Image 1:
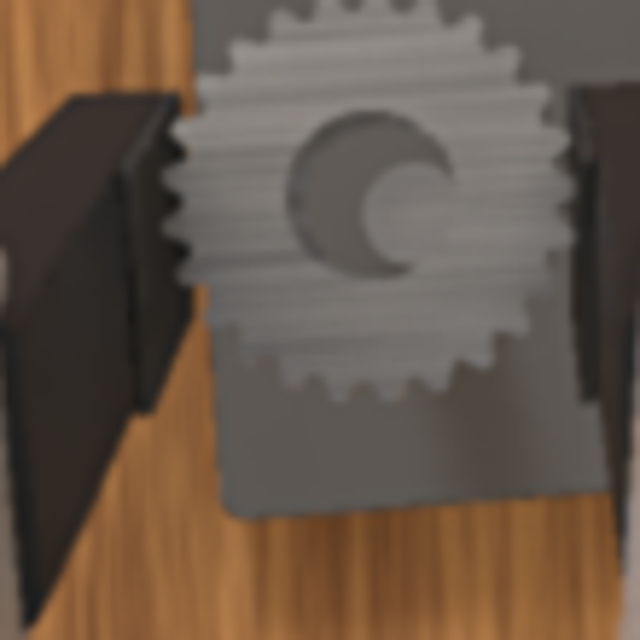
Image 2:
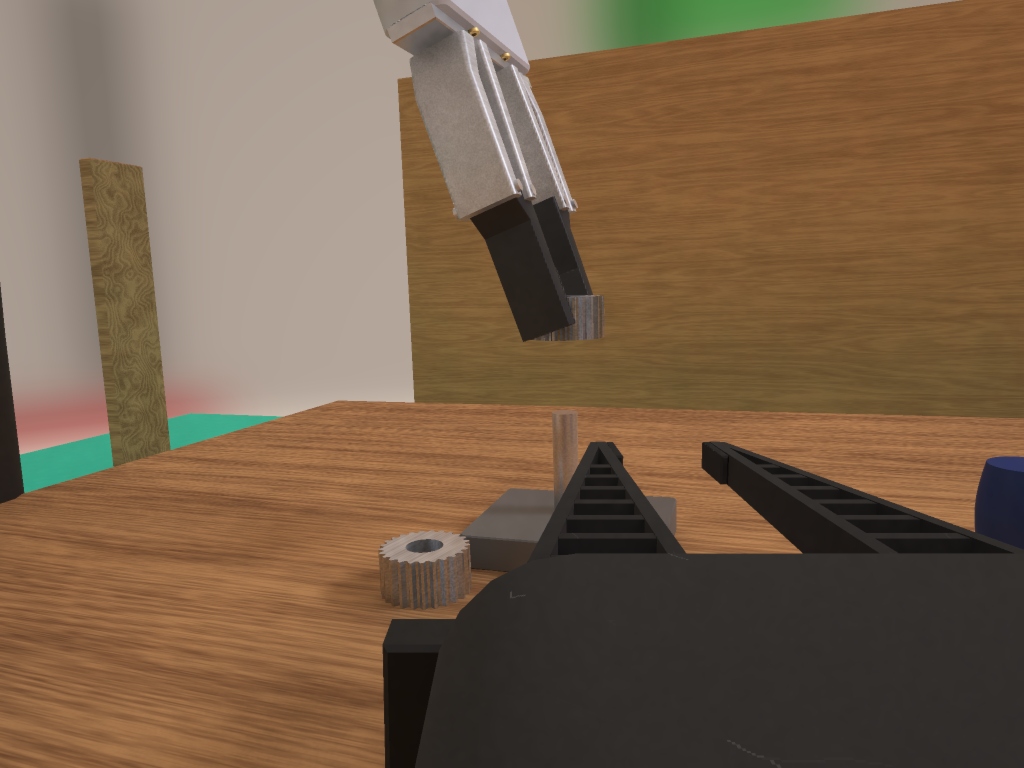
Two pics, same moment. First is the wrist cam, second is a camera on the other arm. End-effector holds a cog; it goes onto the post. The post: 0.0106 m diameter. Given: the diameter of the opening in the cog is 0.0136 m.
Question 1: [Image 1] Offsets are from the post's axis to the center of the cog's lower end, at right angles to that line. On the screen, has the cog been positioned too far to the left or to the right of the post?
It has been positioned too far to the left.
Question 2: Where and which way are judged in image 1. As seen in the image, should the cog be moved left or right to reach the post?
Right
